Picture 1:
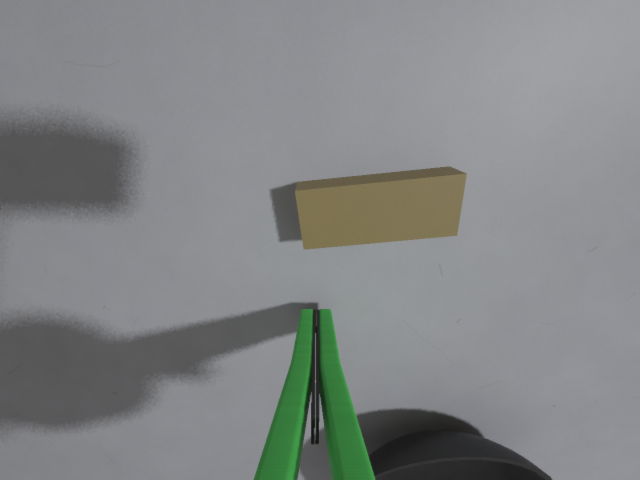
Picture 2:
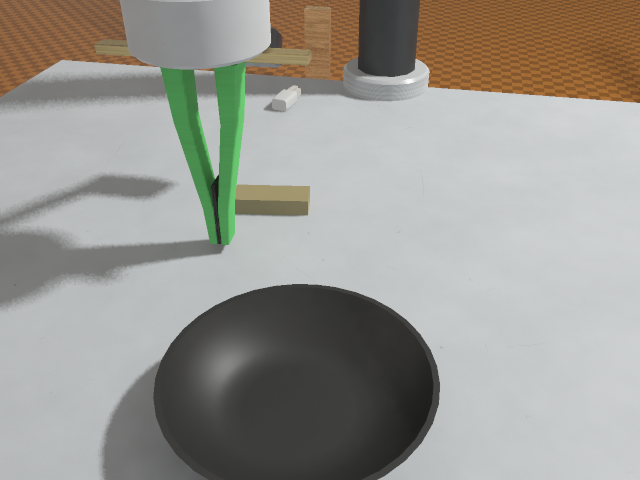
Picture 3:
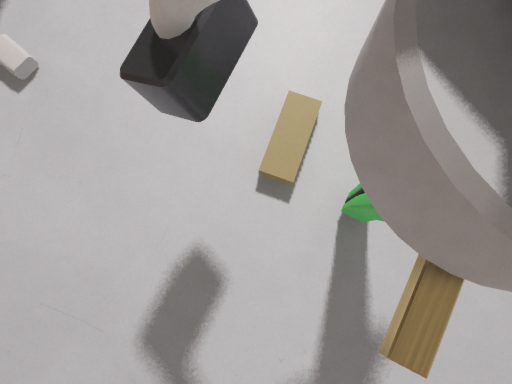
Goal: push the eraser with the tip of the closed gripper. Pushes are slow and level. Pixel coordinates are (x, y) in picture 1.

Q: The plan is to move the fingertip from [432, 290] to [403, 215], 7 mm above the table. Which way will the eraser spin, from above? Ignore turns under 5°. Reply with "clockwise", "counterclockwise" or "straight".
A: counterclockwise
